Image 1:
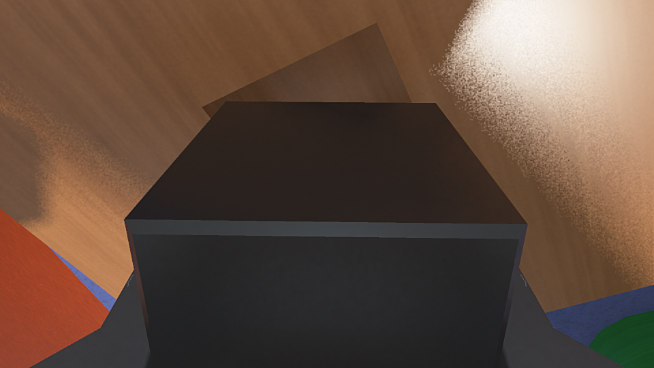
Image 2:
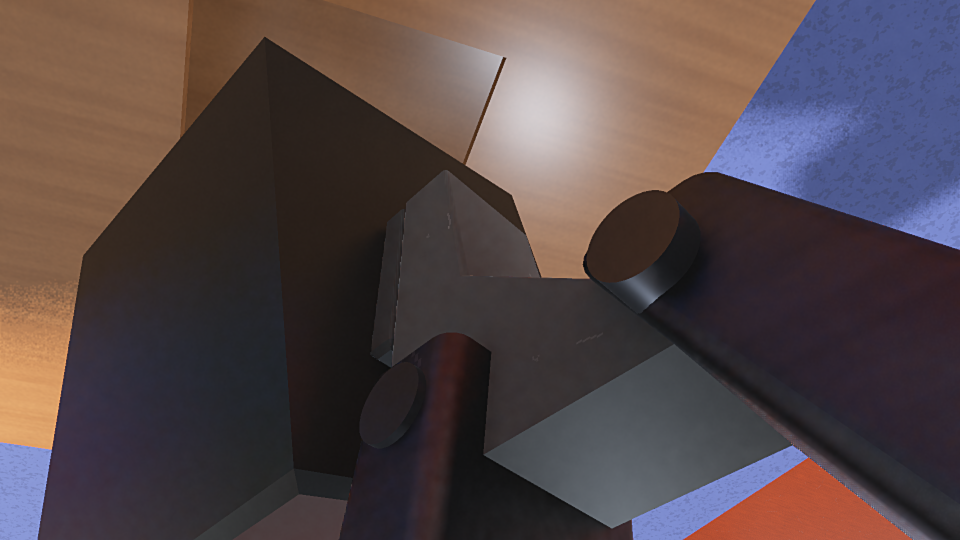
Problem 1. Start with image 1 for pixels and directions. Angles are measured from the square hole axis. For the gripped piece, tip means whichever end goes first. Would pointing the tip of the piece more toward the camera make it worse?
No
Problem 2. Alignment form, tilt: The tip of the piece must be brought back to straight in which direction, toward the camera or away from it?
The tip must be brought back 15° toward the camera.
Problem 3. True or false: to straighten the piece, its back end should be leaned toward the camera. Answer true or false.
false
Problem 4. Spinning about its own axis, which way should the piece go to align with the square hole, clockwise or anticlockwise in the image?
It should go anticlockwise.
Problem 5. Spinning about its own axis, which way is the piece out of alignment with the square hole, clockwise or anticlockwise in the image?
It's out clockwise.
